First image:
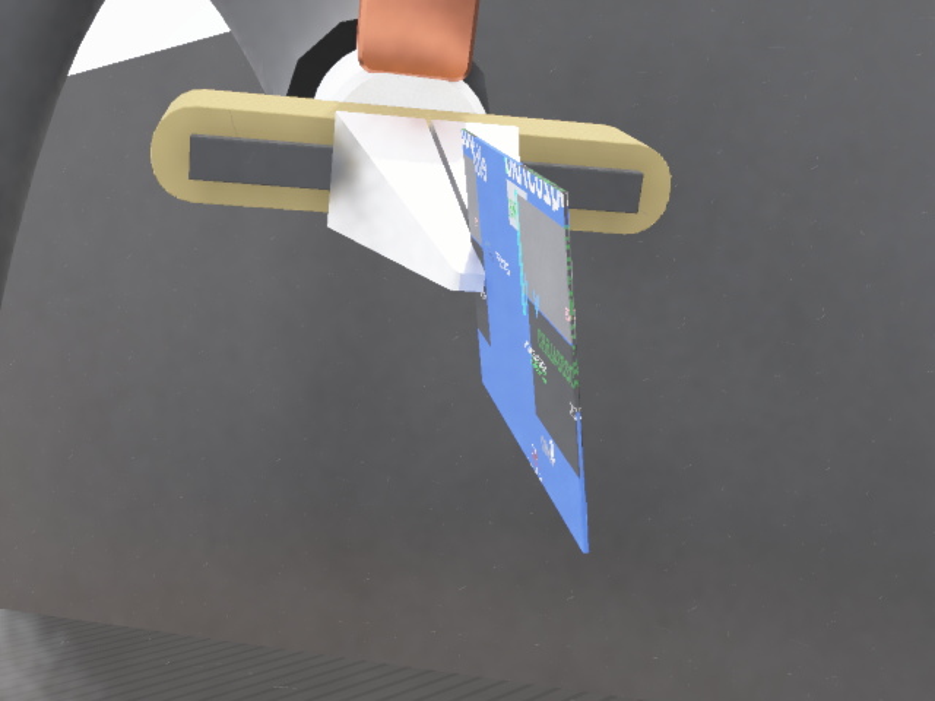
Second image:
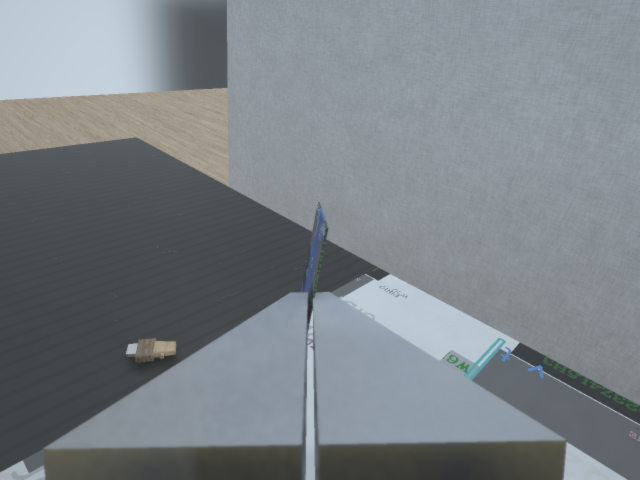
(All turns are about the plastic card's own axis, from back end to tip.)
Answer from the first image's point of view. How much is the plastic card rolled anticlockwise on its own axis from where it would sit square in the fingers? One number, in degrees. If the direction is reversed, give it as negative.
11
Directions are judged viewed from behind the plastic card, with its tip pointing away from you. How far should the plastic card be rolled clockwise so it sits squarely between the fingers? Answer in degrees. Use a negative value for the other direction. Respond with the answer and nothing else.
-11
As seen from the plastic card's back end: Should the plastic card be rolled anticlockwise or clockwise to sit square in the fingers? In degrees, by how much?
Anticlockwise, 11°
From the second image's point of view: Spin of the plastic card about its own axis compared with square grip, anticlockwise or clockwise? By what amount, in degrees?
Clockwise, 11°
